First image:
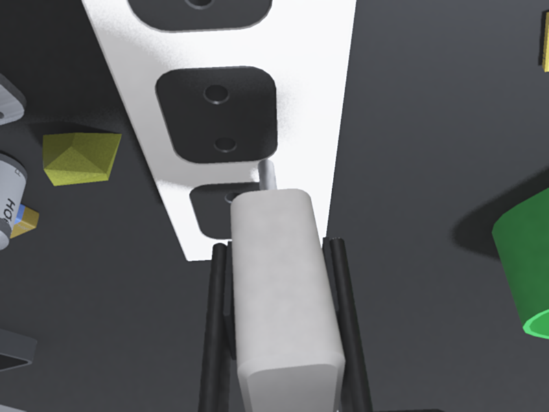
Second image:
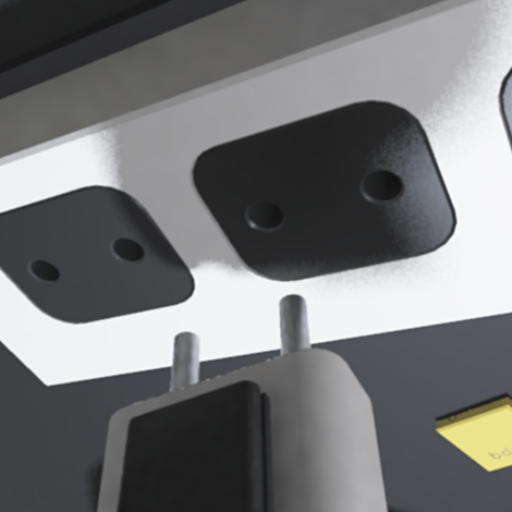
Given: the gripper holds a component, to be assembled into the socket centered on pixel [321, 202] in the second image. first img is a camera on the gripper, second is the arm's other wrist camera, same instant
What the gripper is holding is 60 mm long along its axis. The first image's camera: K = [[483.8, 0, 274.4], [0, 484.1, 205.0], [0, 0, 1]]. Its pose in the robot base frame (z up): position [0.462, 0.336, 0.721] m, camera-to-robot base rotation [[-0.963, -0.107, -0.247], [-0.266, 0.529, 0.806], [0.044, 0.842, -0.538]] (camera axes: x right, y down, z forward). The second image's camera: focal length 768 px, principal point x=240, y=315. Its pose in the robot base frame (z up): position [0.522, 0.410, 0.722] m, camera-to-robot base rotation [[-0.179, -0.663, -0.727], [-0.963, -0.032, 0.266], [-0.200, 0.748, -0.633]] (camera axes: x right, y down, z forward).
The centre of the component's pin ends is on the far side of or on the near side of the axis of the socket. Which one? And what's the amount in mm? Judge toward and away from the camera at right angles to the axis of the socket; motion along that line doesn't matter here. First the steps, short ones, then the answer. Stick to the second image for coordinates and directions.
The second image: leading end at x=238, y=319, socket at x=321, y=202
The first image: leading end at x=267, y=190, socket at x=221, y=121
Let g be the gap along the axis, d the offset away from the second image's camera, and s the offset to the right in the second image
s ≈ -8.3 mm
In the second image it looks 20.7 mm out along the axis: 0.66 g + 0.75 d + 0.04 s = 20.7
In the first image it looks 13.2 mm across the axis (right is positive): 0.89 d + 0.45 s = 13.2
Solving: g = 10.2 mm, d = 19.0 mm
Answer: far side, 19.0 mm
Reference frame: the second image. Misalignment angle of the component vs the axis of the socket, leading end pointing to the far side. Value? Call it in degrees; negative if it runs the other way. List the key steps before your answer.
Leading end at x=238, y=319
10 mm back along its center line: x=238, y=368
If it were straight, that would be at x=225, y=369
The difference has a component of 2.6 px to the near side
At about 3.81 px/mm, that's 2.6 / 3.81 = 0.7 mm
Its tail end leans asin(0.7 / 10) = 4° that way, so its leading end points to the far side
Answer: +4
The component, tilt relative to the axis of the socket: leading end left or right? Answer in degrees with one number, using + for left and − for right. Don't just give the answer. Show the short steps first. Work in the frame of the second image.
Leading end at x=238, y=319
10 mm back along its center line: x=238, y=368
If it were straight, that would be at x=225, y=369
The difference has a component of 12.9 px right
At about 6.58 px/mm, that's 12.9 / 6.58 = 2.0 mm
Its tail end leans asin(2.0 / 10) = 12° that way, so its leading end points left
Answer: +12
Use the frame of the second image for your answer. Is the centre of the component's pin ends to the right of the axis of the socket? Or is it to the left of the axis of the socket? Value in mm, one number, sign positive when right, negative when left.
-8.3
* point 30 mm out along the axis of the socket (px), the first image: x=219, y=221
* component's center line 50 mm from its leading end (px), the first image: x=287, y=357
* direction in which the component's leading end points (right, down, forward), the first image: [-0.09, -0.71, 0.70]
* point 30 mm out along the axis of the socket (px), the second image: x=289, y=360
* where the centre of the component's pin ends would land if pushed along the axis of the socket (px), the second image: x=250, y=274
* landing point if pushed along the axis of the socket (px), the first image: x=266, y=161
